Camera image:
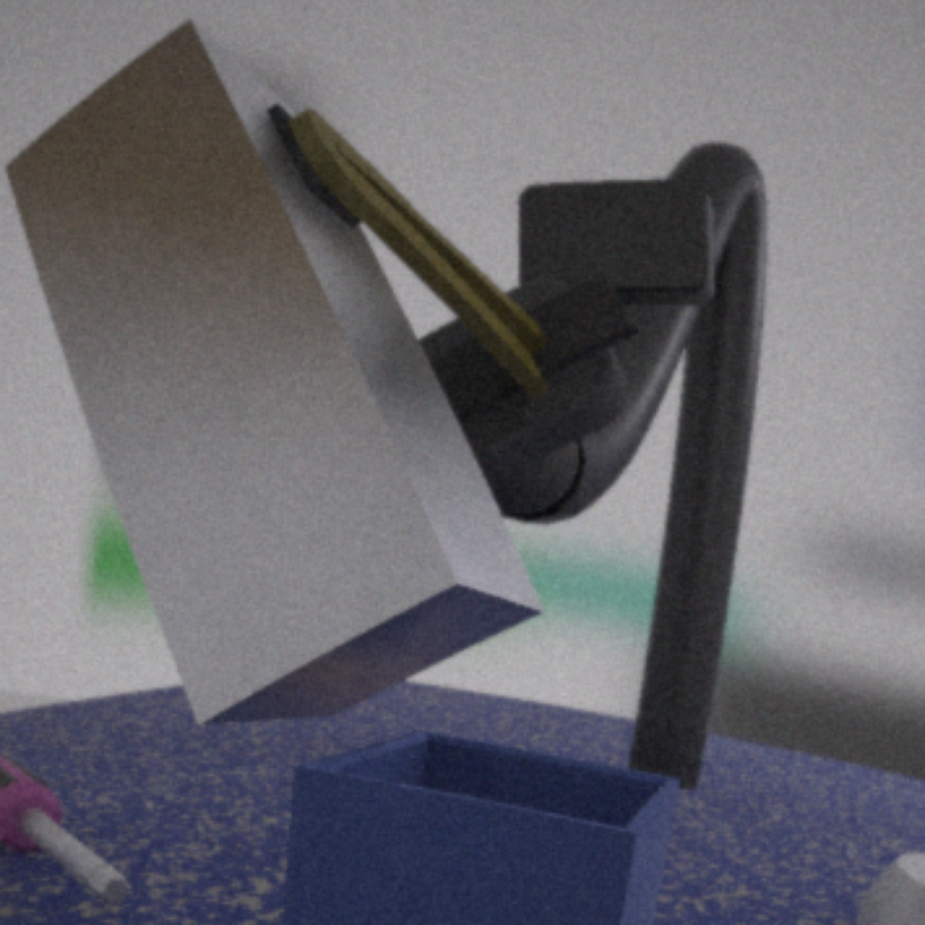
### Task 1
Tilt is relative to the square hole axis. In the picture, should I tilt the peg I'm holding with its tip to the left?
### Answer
Yes
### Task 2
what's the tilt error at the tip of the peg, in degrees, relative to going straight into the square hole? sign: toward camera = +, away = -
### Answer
+16.0°
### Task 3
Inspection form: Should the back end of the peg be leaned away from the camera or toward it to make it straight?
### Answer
The back end should be leaned 16.0° toward the camera.
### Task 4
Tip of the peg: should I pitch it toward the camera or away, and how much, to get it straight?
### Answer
Away, 16.0°
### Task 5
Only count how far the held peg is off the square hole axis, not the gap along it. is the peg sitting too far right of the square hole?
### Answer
no
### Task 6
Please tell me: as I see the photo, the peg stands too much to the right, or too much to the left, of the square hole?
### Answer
Too much to the left
